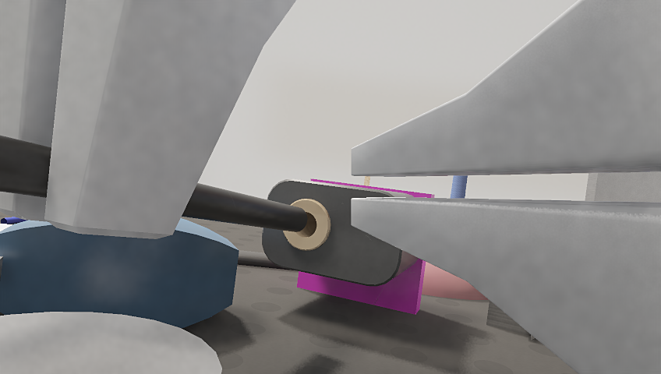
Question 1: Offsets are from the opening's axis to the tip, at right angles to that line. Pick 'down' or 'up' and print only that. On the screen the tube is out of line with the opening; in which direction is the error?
up

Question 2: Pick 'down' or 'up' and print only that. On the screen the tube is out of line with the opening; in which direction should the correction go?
down

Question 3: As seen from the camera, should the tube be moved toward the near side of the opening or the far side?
far

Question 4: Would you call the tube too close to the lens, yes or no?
Yes

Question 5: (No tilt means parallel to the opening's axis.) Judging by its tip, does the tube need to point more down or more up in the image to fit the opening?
up

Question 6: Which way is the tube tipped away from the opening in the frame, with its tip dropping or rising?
dropping

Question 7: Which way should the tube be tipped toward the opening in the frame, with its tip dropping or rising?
rising

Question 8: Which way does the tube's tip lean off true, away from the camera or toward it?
Toward

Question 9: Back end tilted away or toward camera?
away
